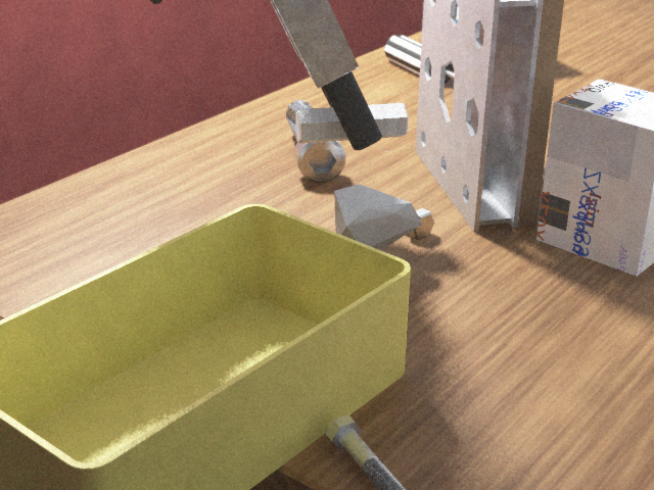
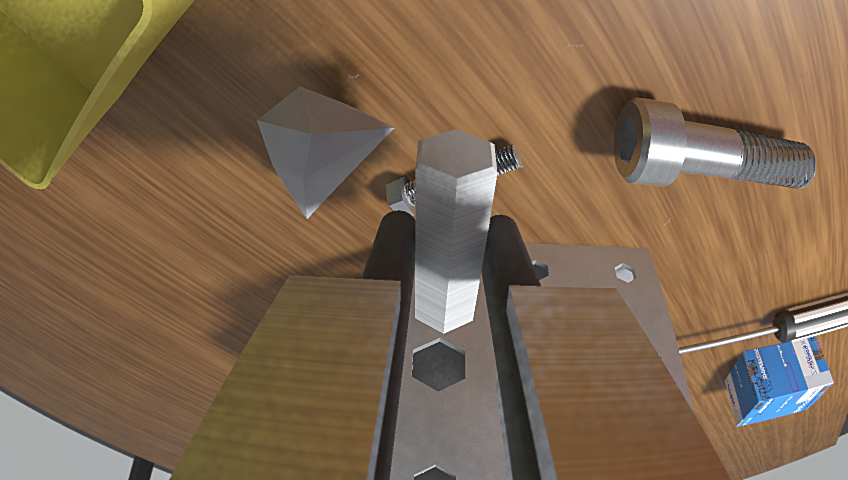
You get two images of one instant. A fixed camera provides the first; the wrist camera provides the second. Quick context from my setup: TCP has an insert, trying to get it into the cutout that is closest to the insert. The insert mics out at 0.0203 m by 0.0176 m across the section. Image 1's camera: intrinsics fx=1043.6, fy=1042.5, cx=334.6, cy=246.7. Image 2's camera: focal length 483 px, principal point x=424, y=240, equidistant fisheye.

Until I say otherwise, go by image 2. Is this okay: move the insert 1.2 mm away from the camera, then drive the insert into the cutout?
Yes. It's already straight, so go ahead.
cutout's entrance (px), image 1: x=472, y=117
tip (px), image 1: x=403, y=119
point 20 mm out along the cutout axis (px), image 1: x=438, y=119
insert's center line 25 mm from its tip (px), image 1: x=360, y=122
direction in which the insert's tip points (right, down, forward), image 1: [0.98, -0.09, 0.20]
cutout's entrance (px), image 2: x=439, y=363
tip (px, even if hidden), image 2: x=444, y=307
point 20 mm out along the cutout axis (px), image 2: x=441, y=337
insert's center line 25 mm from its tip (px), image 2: x=448, y=256
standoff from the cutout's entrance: 40.5 mm
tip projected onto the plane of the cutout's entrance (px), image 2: x=439, y=366
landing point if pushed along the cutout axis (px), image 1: x=472, y=115
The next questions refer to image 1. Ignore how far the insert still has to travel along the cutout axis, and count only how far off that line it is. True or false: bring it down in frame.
True
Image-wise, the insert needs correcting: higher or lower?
Lower
